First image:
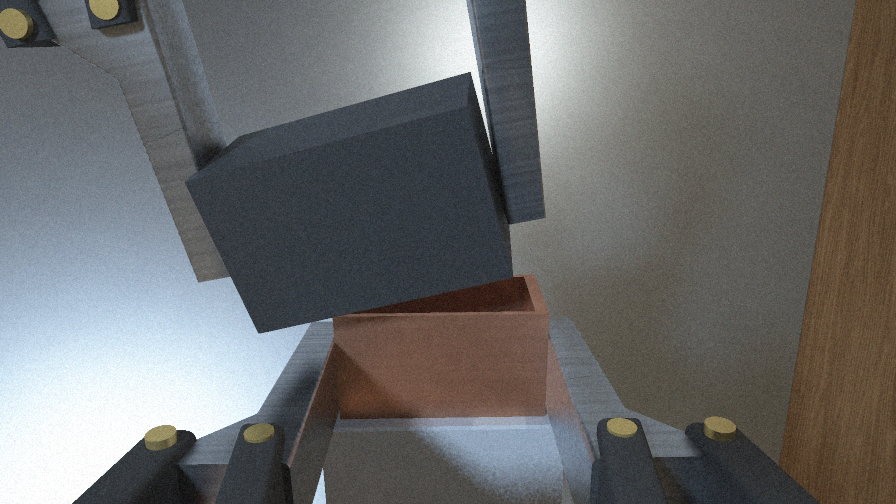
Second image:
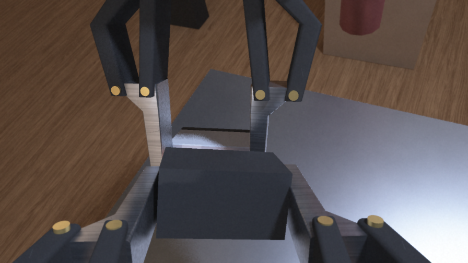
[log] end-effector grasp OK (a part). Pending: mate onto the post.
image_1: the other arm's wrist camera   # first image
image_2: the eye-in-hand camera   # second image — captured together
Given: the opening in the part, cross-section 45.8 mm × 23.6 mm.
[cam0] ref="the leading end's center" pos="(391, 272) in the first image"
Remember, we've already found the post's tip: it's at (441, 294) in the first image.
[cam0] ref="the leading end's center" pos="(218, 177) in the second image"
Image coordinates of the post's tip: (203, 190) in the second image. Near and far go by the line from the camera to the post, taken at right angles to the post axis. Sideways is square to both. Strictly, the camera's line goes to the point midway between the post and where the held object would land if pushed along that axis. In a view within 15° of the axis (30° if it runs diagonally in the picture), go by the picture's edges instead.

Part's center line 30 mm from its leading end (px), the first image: (340, 131)
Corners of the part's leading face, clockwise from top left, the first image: (296, 267), (508, 217), (513, 278), (258, 334)
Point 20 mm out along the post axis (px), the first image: (439, 208)
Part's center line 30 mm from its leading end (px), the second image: (224, 203)
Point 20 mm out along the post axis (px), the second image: (193, 211)
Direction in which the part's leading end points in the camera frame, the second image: [-0.12, -0.20, 0.97]
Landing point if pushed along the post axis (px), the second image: (222, 168)
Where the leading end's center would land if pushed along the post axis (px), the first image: (393, 318)

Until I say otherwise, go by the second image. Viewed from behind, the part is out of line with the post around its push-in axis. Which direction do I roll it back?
Counterclockwise

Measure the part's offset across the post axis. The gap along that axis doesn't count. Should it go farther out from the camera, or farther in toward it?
Farther out from the camera, 16 mm.

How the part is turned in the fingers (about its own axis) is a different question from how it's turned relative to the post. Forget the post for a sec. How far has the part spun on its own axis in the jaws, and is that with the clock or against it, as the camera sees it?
5 degrees with the clock

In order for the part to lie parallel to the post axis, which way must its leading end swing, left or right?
Right

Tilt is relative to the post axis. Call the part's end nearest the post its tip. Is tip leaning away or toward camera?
away

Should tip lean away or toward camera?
toward

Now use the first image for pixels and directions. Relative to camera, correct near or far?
Far

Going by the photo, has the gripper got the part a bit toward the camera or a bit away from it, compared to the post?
A bit toward the camera, 12 mm.
